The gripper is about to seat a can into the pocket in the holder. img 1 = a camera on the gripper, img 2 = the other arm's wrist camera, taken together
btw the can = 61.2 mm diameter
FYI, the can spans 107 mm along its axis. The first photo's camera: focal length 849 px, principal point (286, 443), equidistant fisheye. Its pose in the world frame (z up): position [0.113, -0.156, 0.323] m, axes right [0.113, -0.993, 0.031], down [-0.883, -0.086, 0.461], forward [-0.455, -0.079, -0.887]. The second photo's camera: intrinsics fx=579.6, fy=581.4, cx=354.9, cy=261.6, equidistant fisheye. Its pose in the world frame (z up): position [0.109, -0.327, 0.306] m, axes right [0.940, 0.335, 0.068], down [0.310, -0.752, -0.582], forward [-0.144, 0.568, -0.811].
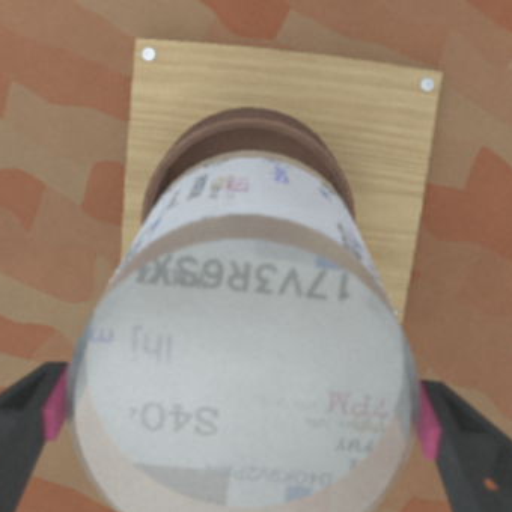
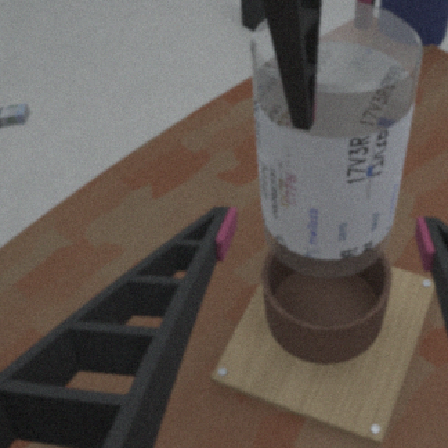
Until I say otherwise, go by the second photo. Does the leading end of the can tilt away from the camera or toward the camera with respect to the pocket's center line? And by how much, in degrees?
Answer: 0 degrees
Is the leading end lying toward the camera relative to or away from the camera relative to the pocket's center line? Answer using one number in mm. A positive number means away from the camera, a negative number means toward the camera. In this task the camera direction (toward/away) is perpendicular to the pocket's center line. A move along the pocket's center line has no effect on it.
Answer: -1.0
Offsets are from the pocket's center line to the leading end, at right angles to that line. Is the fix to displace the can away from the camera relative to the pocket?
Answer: Yes
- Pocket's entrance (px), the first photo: (248, 224)
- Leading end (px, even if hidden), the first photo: (250, 255)
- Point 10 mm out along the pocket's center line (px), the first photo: (247, 230)
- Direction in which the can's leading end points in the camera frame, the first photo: [-0.02, -0.46, 0.89]
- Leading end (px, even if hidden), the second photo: (327, 227)
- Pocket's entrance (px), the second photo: (326, 272)
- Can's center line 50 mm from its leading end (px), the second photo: (331, 152)
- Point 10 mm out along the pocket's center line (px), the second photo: (327, 261)
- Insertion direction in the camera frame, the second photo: [-0.07, 0.58, 0.81]
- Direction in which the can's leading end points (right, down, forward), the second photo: [-0.07, 0.59, 0.81]
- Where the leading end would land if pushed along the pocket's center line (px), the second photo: (325, 273)
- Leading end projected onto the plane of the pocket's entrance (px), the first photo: (251, 225)
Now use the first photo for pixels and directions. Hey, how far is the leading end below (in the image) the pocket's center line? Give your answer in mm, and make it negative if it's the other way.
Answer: 0.6
